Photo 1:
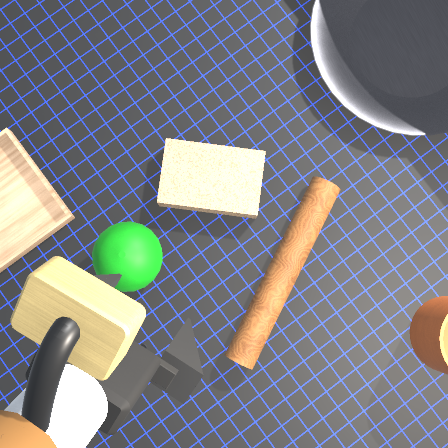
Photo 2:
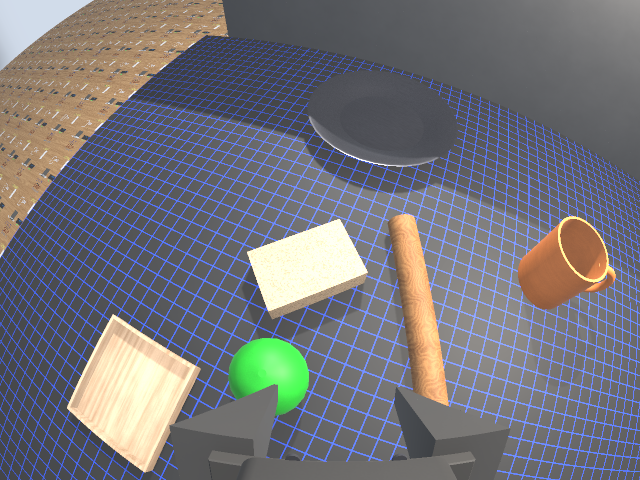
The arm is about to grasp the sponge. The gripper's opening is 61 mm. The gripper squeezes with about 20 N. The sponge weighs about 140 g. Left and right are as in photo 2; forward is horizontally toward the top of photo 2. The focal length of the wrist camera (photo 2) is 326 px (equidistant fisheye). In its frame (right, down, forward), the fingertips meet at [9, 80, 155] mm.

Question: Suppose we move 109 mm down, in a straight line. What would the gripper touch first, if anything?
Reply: The ball
